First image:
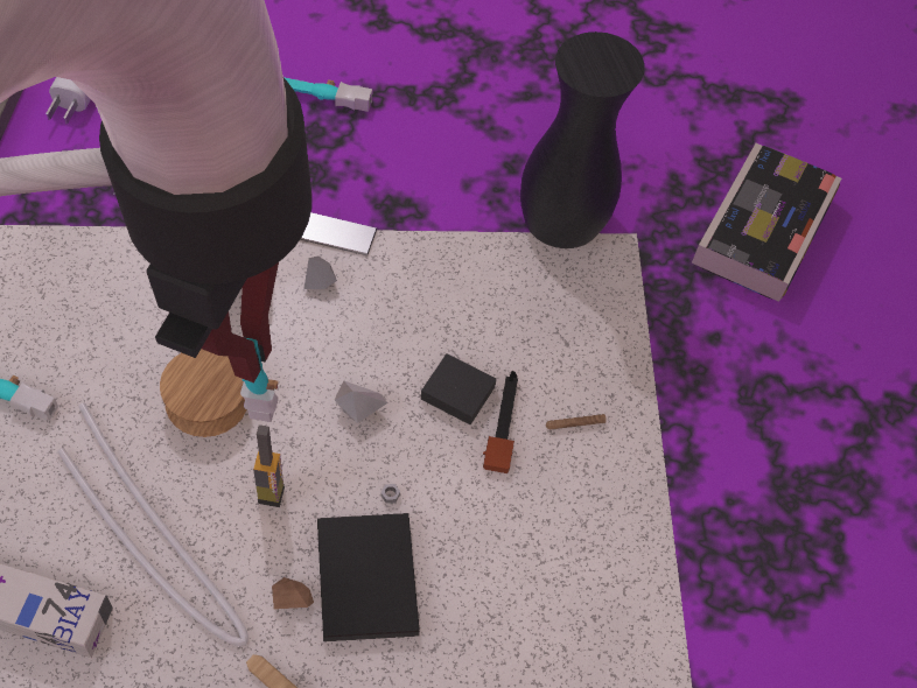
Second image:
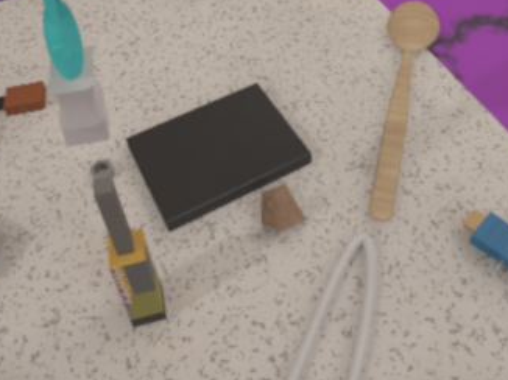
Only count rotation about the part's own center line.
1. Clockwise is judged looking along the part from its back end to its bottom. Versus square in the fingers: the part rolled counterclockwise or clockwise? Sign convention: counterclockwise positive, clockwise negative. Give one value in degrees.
+12
